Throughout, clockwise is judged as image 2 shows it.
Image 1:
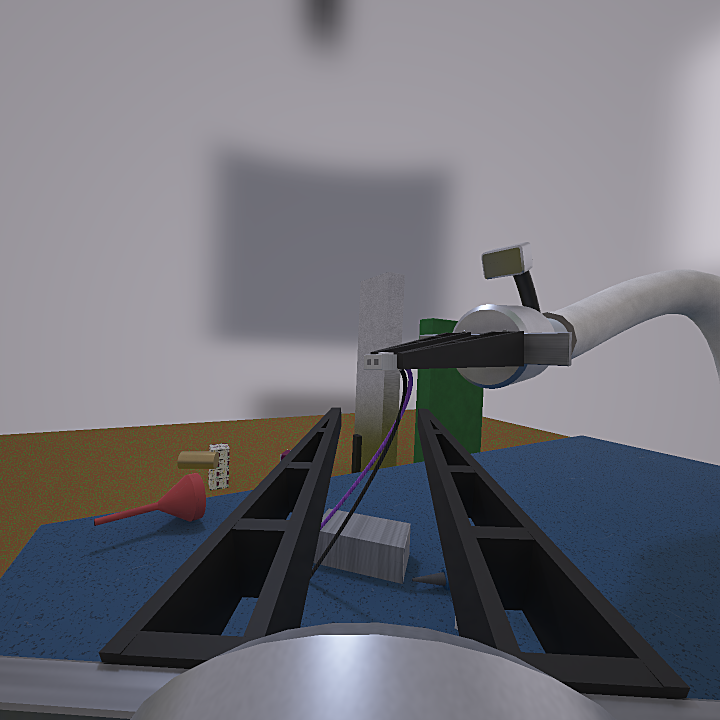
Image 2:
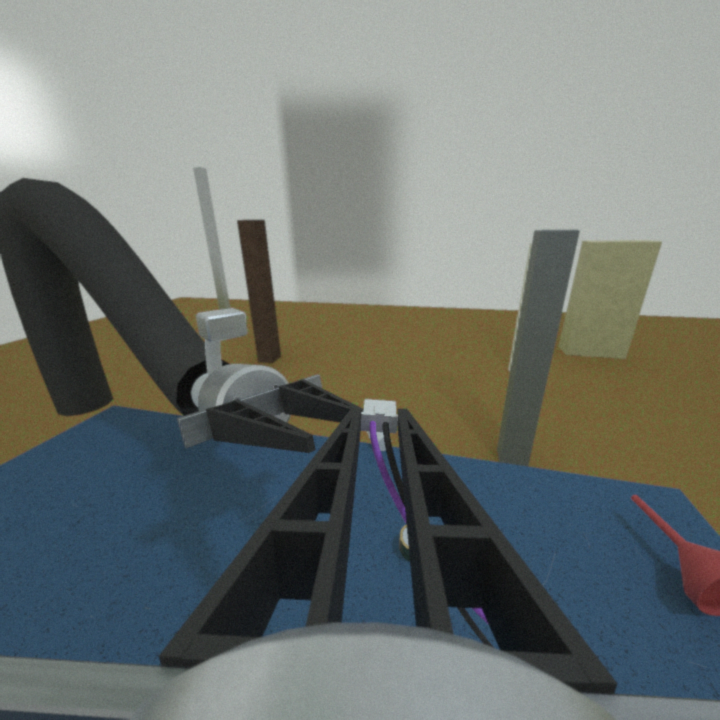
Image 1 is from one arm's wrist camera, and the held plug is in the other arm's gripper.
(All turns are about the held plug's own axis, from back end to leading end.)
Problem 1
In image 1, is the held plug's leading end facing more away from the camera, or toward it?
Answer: Toward
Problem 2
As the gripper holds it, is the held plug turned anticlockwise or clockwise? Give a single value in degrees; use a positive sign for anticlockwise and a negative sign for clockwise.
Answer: -3.5
